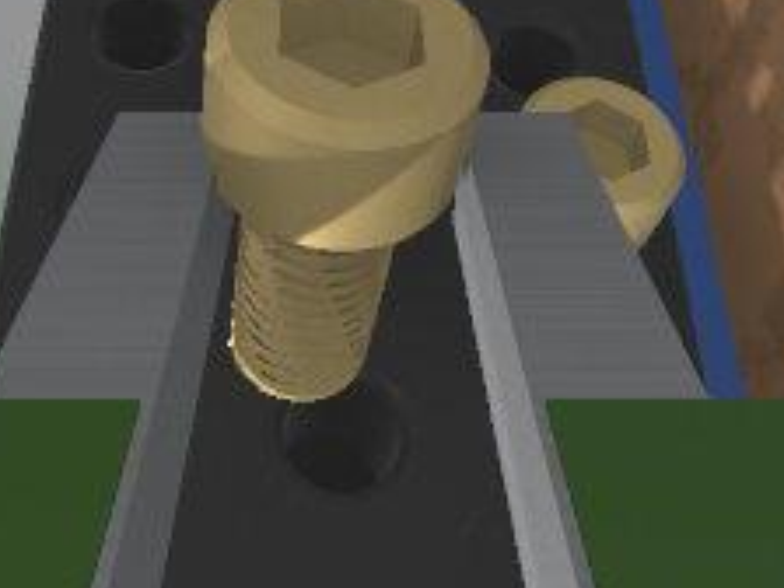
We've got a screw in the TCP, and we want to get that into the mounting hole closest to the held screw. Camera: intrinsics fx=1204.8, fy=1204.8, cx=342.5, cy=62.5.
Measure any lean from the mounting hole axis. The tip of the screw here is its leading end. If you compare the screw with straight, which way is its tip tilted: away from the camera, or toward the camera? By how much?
Toward the camera, 7.7 degrees

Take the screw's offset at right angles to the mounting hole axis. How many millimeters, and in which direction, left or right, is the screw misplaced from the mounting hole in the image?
10 mm, left

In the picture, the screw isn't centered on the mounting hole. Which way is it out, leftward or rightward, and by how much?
Leftward, 10 mm

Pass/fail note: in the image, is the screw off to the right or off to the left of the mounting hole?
Off to the left

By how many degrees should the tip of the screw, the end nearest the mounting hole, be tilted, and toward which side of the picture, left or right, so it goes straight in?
2.3° to the left

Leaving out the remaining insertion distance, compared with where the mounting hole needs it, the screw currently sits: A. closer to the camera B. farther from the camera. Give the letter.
A
